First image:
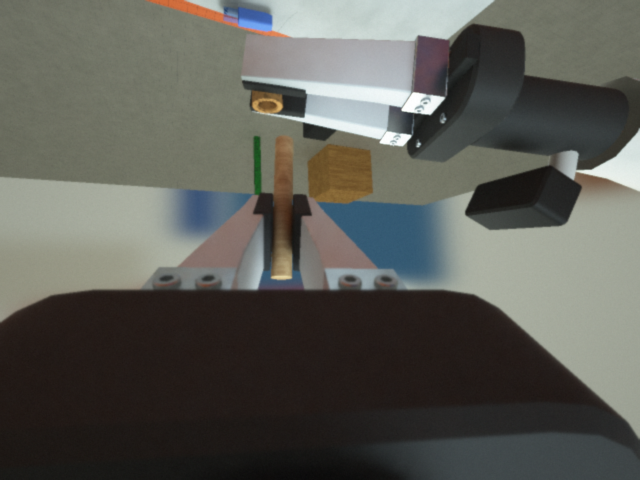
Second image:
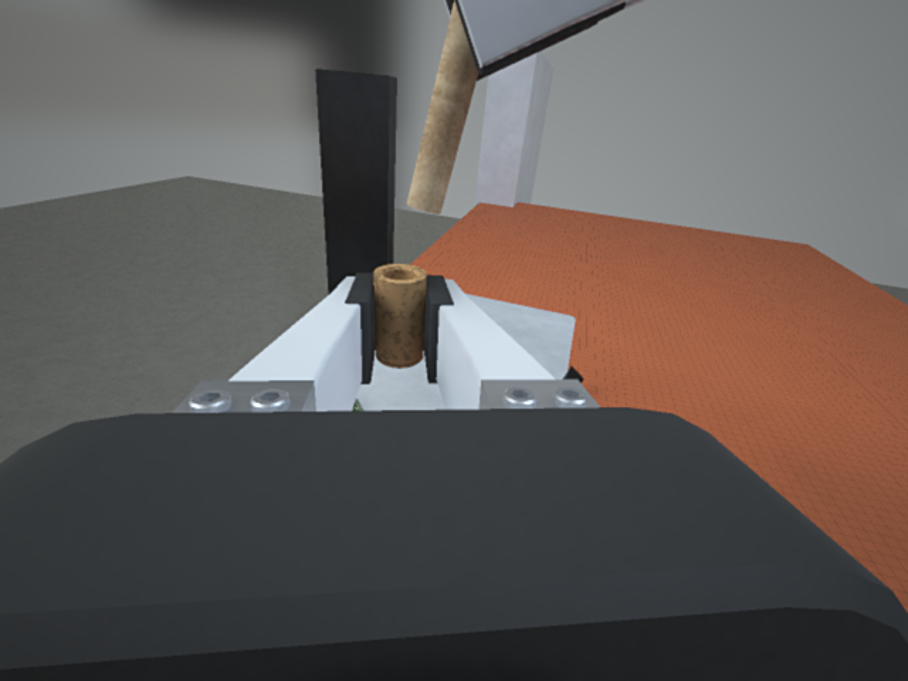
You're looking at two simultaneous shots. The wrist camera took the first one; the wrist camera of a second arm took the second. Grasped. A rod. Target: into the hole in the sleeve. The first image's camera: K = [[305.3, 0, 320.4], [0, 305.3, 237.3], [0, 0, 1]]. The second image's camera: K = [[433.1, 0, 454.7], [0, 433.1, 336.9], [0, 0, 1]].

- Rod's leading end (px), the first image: x=284, y=140
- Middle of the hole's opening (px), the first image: x=267, y=106
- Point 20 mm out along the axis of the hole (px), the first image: x=268, y=140
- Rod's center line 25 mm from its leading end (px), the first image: x=283, y=182
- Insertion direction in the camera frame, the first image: [-0.04, -1.00, 0.08]
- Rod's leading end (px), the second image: x=424, y=208
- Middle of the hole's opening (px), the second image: x=400, y=273
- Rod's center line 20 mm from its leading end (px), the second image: x=443, y=131
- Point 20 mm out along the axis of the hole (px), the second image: x=401, y=209
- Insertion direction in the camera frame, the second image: [-0.07, 0.87, 0.49]
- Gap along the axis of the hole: 22.9 mm
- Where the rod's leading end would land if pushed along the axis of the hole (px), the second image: x=421, y=284
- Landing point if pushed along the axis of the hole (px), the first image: x=283, y=100
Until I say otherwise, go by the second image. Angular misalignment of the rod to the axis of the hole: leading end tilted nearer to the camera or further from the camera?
Nearer
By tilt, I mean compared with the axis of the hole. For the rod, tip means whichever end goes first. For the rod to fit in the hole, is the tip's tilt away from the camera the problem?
No
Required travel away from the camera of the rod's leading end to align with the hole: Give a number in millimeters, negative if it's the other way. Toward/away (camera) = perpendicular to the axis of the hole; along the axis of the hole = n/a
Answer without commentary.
9.0
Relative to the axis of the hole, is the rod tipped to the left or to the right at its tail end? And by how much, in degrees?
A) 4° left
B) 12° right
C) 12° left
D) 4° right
B
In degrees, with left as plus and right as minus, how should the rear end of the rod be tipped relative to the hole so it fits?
+12°
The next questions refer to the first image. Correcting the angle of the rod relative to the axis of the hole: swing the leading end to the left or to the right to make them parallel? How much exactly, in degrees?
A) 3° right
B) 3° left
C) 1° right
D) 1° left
B
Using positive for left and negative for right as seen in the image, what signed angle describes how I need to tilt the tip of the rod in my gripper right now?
3°
